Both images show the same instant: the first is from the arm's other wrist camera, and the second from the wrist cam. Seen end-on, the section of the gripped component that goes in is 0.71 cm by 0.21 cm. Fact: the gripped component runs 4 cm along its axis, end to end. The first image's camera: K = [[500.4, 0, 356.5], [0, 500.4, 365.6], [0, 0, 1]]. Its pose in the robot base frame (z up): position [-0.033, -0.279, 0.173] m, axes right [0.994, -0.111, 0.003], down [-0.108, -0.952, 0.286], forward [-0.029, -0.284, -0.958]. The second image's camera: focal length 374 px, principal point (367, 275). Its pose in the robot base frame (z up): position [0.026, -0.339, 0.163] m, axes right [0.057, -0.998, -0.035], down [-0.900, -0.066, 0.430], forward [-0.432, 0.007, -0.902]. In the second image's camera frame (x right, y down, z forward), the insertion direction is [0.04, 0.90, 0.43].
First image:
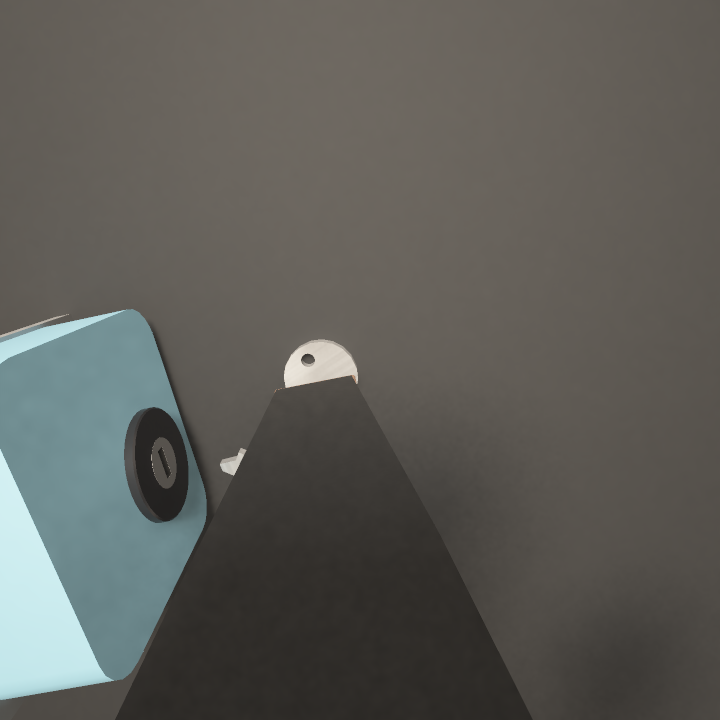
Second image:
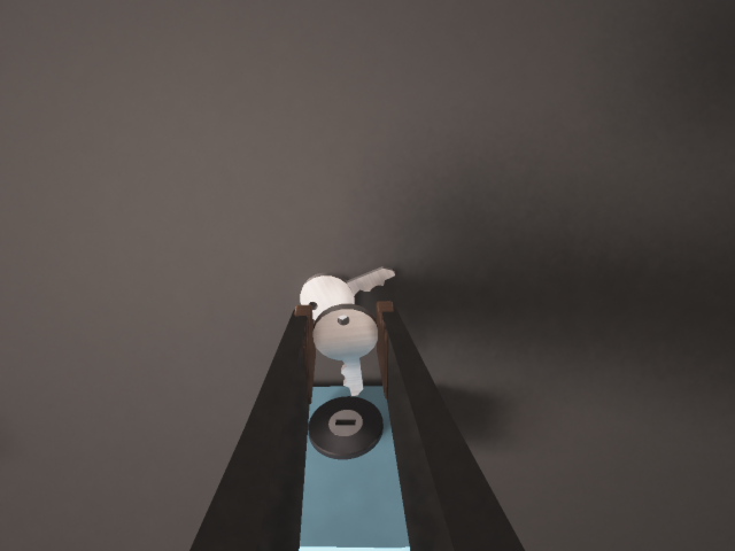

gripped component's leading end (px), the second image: (354, 393)

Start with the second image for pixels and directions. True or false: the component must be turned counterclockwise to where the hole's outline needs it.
False

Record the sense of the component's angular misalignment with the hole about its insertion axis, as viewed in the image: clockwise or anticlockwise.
anticlockwise
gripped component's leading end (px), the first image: (222, 465)
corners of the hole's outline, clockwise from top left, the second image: (336, 419), (355, 419), (355, 425), (335, 425)
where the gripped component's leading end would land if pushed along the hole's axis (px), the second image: (356, 421)

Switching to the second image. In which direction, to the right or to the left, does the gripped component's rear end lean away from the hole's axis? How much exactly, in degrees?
left, 3°

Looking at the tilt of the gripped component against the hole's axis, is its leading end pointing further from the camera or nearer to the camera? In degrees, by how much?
further, 5°

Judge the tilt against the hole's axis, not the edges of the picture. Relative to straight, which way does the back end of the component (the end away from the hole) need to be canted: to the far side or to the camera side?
Far side
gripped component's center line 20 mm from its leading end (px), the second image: (348, 353)
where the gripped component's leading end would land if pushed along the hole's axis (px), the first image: (170, 475)
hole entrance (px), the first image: (164, 462)
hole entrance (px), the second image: (345, 422)

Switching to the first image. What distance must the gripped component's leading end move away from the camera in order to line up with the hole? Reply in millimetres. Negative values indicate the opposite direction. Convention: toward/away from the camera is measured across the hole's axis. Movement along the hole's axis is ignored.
-2

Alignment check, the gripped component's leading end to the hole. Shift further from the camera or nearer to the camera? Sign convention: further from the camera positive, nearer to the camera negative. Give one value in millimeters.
-2
